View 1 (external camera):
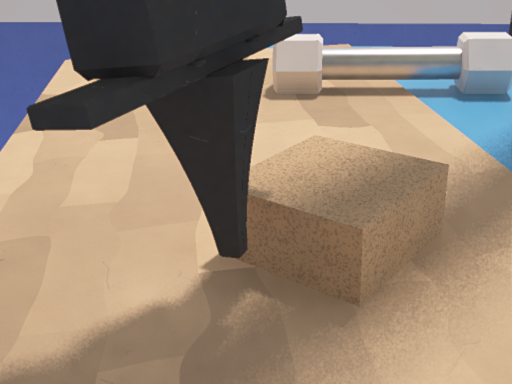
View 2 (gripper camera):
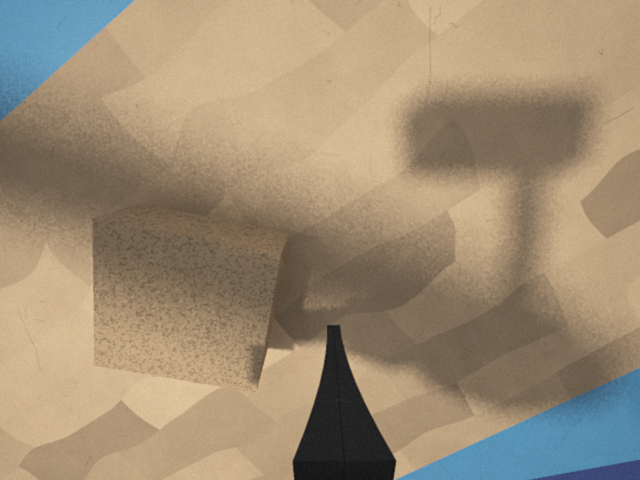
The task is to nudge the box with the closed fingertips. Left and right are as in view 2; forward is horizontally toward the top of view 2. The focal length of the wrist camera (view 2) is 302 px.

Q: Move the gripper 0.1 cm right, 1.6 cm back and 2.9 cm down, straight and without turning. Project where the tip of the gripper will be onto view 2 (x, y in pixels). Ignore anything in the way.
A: (332, 324)

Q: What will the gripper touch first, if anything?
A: The table

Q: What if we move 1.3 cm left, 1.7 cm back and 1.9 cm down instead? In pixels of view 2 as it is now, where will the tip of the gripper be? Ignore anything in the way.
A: (306, 337)

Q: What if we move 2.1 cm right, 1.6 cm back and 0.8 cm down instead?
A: (374, 349)
